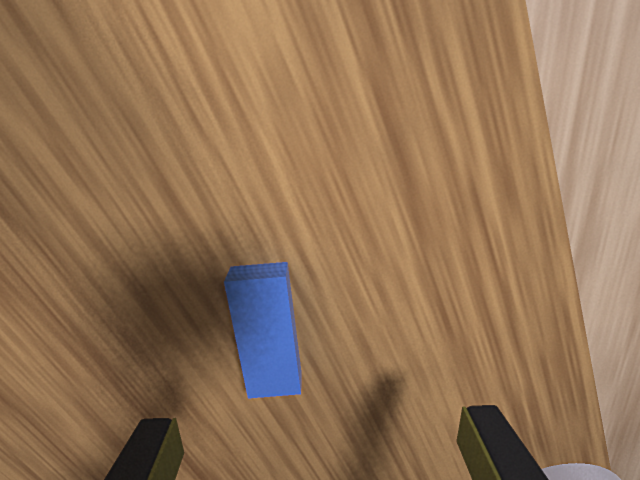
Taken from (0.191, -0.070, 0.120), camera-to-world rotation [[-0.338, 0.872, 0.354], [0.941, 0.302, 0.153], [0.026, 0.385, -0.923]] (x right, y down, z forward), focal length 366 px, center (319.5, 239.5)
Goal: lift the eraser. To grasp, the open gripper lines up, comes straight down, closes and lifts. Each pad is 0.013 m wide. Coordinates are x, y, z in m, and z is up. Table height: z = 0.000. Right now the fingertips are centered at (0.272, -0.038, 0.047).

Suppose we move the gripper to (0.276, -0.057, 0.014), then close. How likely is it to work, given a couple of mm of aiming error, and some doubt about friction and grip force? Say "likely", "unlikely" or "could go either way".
unlikely

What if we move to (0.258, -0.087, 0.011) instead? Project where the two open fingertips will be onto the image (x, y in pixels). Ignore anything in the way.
(79, 279) and (311, 271)

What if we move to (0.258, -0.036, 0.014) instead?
(228, 323) and (449, 315)
